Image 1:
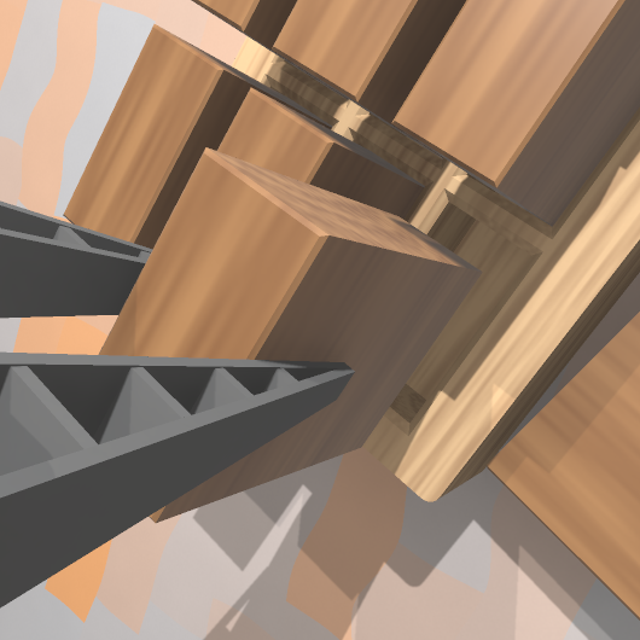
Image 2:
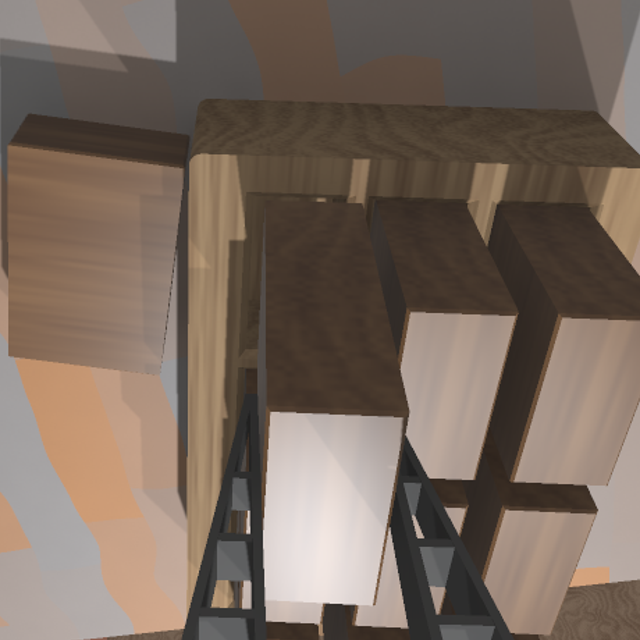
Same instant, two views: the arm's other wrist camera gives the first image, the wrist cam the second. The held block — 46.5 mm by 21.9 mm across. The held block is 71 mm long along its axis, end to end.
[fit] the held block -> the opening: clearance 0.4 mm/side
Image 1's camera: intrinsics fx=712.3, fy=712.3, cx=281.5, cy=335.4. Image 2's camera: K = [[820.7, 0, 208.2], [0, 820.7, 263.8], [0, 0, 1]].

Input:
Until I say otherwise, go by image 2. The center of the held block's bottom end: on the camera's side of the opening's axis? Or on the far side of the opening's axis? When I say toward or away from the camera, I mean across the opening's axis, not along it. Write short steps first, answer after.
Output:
Image 2: leading end at [306, 286], opening at [293, 282]
Image 1: leading end at [381, 333], opening at [426, 314]
Let g be the gap along the axis, d the offset away from image 2's camera, and s the offset to the right in image 2
s ≈ 3.1 mm
In image 2 it looks 1.2 mm out along the axis: 0.54 g + 0.84 d - 0.01 s = 1.2
In image 1 it looks 4.9 mm across the axis (down is positive): -0.92 d - 0.39 s = 4.9
Solving: g = 12.6 mm, d = -6.6 mm
Answer: camera's side
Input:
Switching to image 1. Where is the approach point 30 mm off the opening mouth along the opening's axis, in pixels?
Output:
[373, 311]
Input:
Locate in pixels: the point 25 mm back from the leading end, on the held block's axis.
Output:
[330, 335]
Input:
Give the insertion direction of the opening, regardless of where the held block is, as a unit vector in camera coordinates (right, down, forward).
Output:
[0.51, -0.01, 0.86]
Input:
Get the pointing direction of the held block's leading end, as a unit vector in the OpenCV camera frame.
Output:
[0.50, -0.01, 0.86]
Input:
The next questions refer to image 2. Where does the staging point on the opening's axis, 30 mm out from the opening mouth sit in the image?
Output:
[299, 353]
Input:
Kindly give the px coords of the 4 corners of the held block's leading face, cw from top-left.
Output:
[267, 201], [358, 204], [340, 362], [260, 358]
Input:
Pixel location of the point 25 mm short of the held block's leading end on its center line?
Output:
[311, 349]
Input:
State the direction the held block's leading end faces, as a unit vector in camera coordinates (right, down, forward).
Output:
[0.06, -0.52, 0.85]
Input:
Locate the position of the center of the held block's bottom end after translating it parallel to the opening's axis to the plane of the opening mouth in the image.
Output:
[303, 259]
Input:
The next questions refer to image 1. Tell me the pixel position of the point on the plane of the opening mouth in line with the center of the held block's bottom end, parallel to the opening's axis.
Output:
[402, 333]
